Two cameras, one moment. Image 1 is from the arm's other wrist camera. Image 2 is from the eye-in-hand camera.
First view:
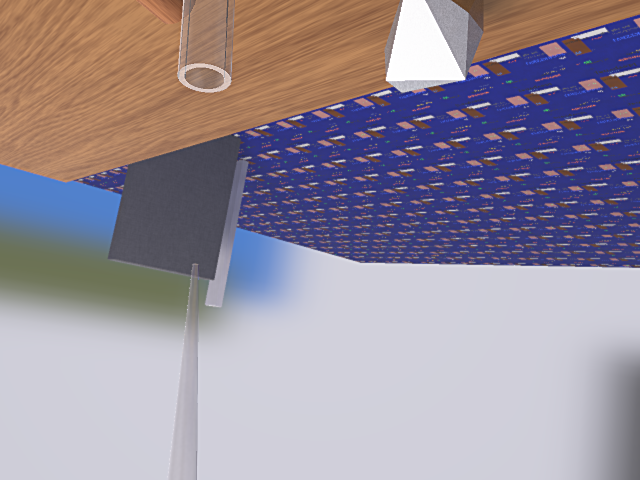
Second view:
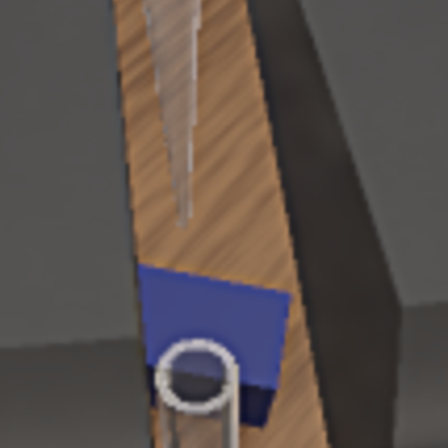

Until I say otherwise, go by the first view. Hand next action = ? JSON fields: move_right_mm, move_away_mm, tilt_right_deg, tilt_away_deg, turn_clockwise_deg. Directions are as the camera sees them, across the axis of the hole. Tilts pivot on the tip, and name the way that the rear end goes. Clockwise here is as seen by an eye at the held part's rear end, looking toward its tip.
{"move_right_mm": -0.5, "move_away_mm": 1.0, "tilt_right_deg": 0, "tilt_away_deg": 0, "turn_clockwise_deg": 0}
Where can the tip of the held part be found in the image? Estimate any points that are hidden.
(195, 264)
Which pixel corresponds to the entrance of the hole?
(204, 78)
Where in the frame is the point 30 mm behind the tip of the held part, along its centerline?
(186, 414)
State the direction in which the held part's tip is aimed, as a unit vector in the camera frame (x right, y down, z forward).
[0.00, -0.96, 0.28]
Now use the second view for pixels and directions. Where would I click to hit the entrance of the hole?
(196, 376)
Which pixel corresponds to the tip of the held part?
(183, 223)
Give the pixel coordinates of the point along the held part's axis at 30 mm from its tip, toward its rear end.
(175, 75)
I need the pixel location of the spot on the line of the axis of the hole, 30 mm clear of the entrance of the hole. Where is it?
(191, 276)
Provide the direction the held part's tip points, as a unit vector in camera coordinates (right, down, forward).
[0.06, 0.71, 0.70]
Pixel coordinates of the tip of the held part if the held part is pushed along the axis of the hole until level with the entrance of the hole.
(192, 381)
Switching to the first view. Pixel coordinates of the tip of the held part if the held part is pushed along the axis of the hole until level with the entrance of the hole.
(206, 76)
